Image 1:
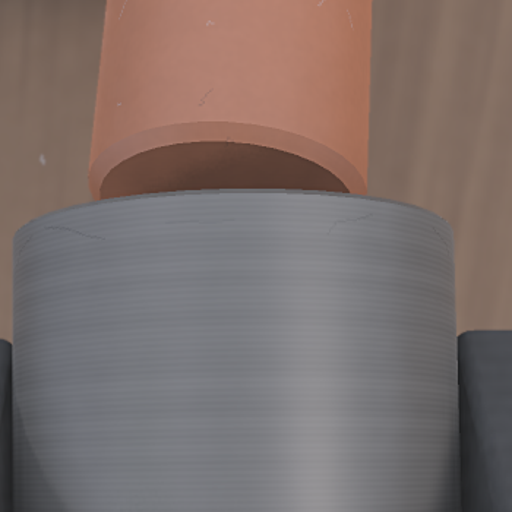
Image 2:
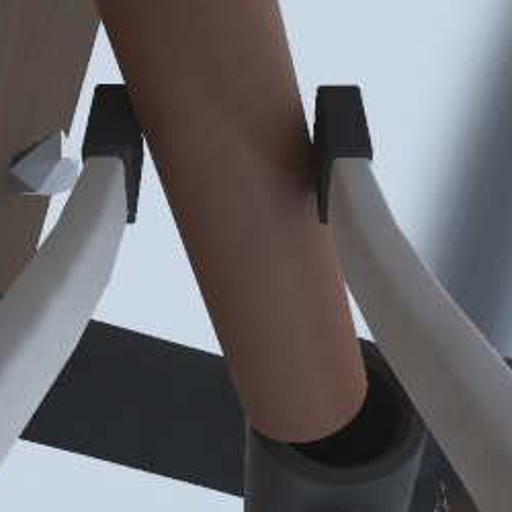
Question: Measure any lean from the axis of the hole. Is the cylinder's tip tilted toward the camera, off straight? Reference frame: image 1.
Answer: Yes.
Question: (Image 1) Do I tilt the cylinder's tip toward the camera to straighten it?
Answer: No.
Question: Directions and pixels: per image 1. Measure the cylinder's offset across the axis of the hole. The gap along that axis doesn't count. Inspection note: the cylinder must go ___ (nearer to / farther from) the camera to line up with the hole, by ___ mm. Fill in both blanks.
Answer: Nearer to, 6.7 mm
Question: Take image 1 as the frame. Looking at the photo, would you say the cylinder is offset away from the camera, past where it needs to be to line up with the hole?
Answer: Yes
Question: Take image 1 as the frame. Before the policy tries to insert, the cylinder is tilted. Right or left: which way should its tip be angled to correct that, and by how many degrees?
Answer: Right, 4 degrees
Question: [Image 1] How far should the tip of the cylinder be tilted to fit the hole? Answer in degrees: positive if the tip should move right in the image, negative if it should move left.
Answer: +4°
